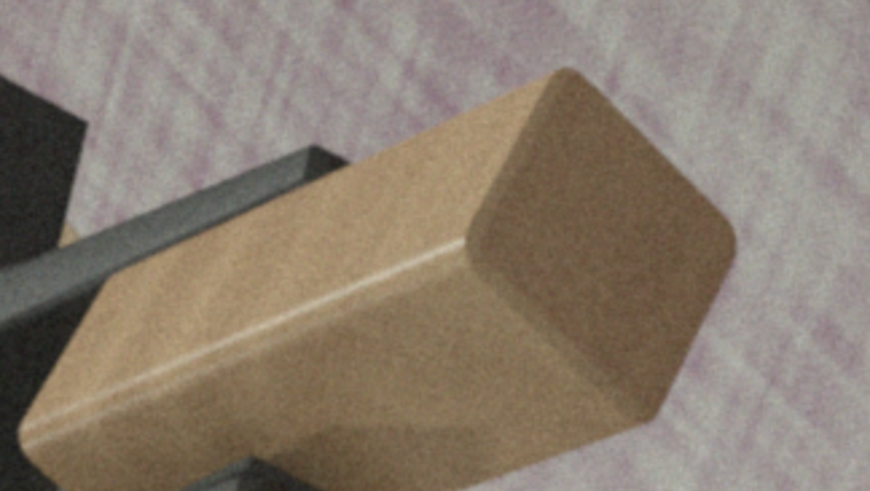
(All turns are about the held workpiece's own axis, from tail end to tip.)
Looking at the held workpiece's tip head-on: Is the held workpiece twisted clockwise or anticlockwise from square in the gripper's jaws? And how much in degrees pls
16 deg clockwise

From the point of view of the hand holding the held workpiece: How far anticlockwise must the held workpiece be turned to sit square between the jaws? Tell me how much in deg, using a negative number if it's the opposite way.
-16

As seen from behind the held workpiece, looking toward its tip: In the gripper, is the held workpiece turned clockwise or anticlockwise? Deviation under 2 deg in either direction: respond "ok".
Anticlockwise
